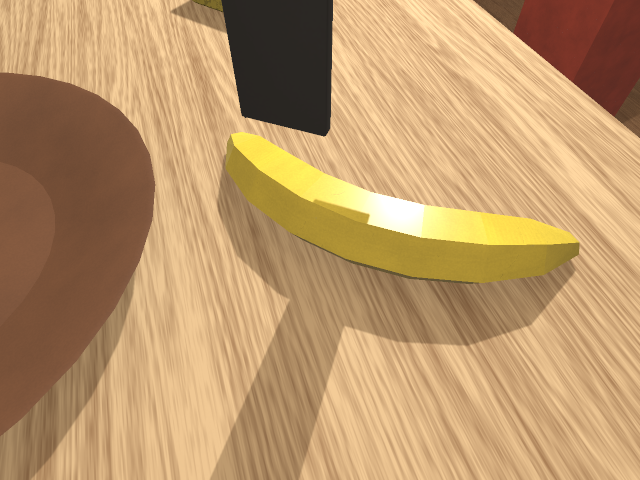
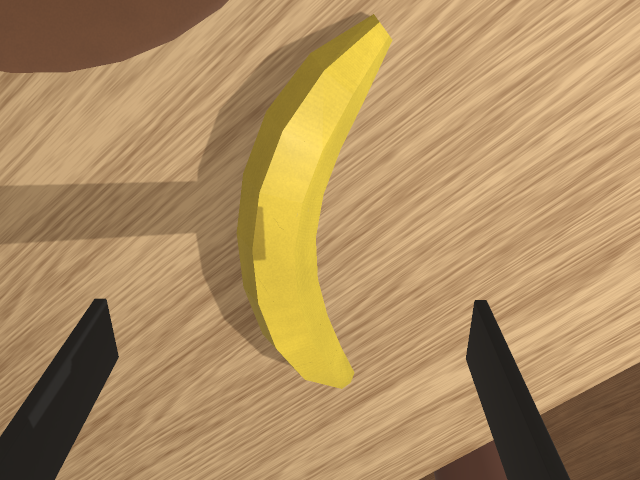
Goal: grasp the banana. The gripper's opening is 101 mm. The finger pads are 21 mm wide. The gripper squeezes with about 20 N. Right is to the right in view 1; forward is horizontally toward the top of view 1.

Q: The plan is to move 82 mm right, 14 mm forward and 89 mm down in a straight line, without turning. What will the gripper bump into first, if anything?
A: The banana
